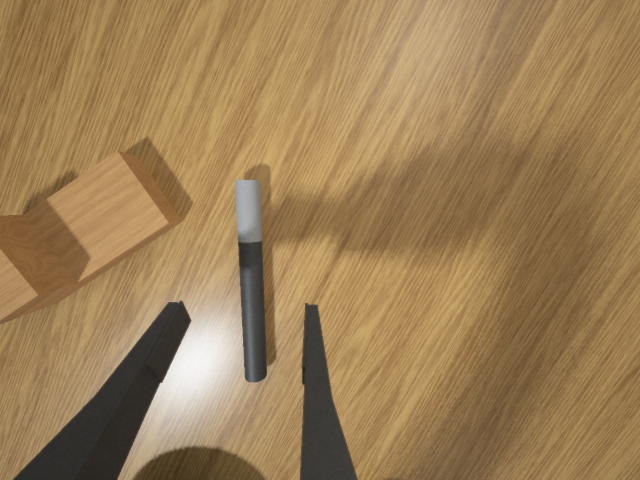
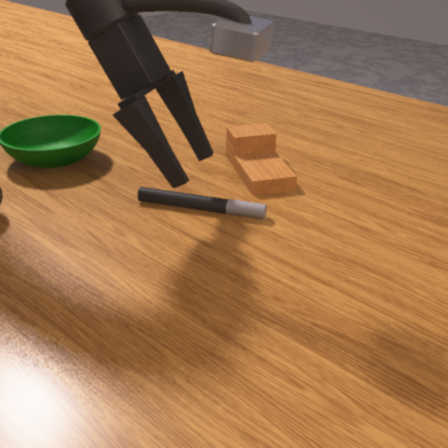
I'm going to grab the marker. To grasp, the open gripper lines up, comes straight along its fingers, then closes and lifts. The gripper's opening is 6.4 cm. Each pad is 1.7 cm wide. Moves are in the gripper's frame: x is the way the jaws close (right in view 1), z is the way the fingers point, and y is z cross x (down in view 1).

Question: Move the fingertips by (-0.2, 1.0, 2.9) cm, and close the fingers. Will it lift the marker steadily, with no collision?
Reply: No

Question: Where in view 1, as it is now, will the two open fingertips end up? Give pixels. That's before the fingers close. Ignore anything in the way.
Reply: (207, 283) and (305, 285)

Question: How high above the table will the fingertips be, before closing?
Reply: 1.8 cm
